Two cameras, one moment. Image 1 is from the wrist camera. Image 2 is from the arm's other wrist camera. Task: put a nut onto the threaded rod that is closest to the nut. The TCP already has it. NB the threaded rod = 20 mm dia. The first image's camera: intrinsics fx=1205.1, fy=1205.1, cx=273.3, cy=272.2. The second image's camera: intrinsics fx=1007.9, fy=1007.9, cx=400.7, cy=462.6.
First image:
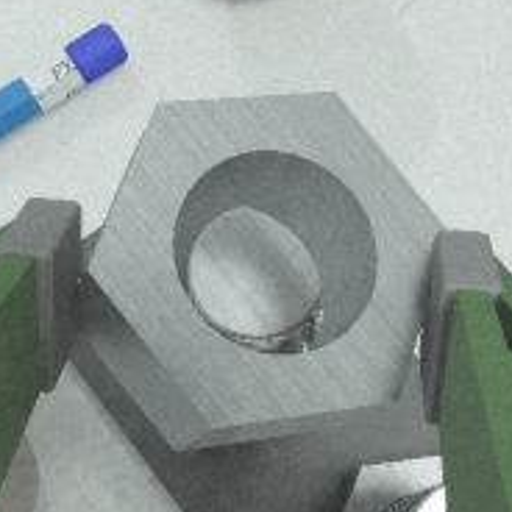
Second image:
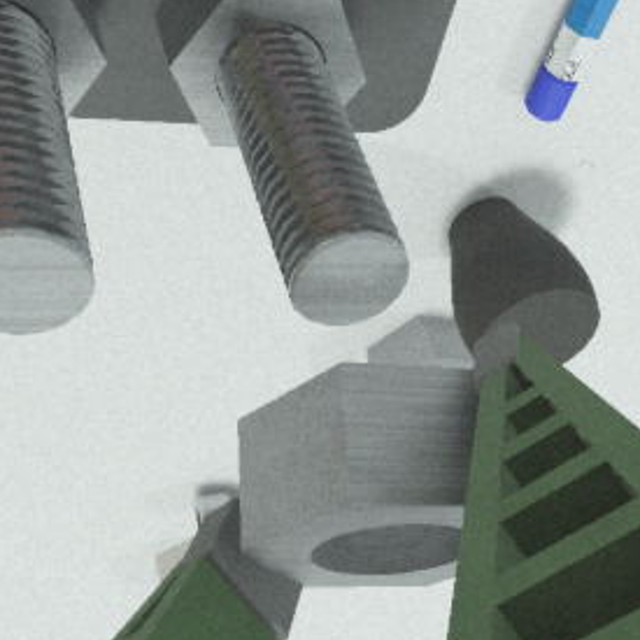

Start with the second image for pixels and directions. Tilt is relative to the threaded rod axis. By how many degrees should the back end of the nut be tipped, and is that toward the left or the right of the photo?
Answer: 14°, toward the right.

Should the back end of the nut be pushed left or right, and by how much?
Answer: Right, 14°

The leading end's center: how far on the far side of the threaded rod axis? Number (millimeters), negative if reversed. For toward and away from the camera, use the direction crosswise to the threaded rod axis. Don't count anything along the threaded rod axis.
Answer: -10

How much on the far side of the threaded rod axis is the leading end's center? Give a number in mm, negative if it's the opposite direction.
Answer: -10

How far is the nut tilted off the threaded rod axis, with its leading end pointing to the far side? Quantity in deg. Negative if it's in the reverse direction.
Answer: -10

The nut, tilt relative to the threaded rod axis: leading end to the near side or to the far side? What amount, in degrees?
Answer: Near side, 10°

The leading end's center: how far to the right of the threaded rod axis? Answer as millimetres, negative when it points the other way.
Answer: -3

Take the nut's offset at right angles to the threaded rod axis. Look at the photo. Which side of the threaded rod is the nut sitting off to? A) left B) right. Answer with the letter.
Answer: A

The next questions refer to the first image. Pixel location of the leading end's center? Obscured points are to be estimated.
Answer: x=233, y=294

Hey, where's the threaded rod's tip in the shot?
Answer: x=257, y=270

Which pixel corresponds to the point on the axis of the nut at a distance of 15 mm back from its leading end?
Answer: x=272, y=256

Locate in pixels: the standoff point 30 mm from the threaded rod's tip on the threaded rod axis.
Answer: x=252, y=210

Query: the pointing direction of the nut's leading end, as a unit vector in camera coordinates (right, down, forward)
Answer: [-0.28, 0.27, 0.92]

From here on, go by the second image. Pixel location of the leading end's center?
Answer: x=383, y=423

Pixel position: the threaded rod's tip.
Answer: x=351, y=284

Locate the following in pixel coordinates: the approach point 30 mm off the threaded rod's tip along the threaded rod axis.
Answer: x=409, y=437

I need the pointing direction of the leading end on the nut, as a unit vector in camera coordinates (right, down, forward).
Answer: [-0.09, -0.93, 0.37]

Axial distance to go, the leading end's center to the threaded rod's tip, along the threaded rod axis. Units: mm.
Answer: 33 mm

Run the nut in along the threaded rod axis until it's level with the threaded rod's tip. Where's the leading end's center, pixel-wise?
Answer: x=318, y=244

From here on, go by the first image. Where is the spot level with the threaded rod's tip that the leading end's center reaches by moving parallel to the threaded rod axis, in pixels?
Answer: x=242, y=346

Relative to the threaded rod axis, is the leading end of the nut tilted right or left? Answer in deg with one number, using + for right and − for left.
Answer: -17

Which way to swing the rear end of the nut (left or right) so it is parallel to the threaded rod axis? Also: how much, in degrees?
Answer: Left, 17°

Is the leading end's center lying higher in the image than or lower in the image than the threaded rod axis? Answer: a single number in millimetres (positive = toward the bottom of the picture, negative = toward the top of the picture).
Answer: 11

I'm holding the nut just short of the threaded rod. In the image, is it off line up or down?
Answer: down
